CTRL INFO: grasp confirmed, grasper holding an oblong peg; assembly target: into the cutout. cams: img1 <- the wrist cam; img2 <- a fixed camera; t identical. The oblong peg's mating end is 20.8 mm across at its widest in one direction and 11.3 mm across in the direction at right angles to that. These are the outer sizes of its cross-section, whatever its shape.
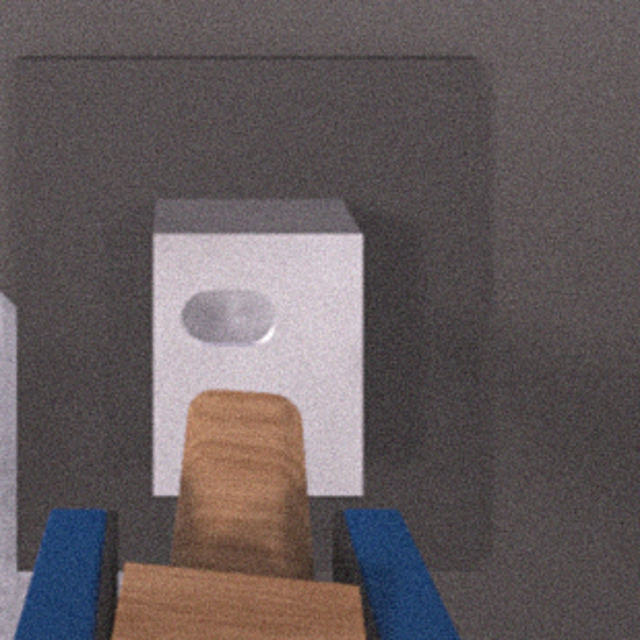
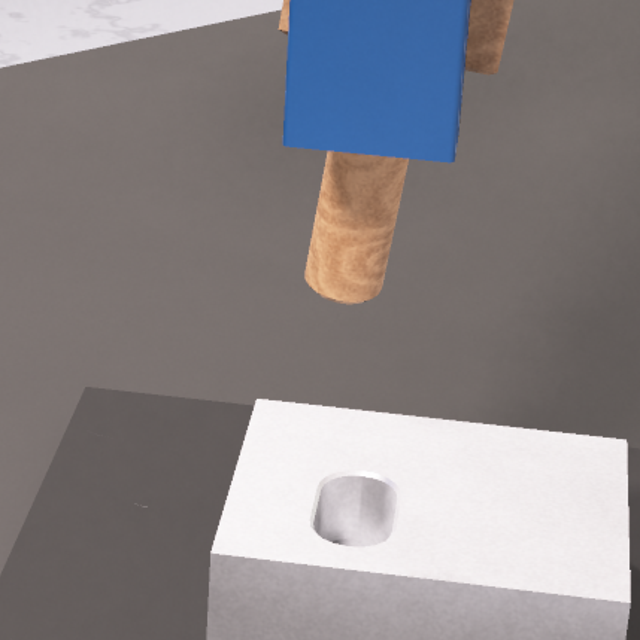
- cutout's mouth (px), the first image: (228, 318)
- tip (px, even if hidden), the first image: (244, 414)
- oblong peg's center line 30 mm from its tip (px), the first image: (241, 575)
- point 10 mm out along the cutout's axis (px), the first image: (232, 343)
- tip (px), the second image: (345, 270)
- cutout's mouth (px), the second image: (356, 507)
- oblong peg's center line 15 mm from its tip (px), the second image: (363, 182)
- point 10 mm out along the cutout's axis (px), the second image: (360, 450)
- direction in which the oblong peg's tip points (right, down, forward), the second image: [-0.15, 0.85, 0.51]
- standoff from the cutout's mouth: 39.7 mm
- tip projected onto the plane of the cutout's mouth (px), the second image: (328, 504)
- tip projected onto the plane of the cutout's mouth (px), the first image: (228, 300)
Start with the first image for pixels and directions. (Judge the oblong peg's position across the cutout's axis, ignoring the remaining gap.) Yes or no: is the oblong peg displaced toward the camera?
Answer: Yes
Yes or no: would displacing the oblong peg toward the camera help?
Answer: No
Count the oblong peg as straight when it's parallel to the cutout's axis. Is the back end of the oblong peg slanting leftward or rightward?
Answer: It slants leftward.
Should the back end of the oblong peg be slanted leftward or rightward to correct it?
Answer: It should be slanted rightward.
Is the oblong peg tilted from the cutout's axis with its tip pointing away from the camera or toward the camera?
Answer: toward
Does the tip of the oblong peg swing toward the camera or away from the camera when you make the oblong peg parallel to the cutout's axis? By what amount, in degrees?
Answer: away, 5°
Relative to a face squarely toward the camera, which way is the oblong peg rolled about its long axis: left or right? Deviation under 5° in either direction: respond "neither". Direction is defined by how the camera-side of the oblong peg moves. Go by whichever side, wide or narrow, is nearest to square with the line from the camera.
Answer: neither
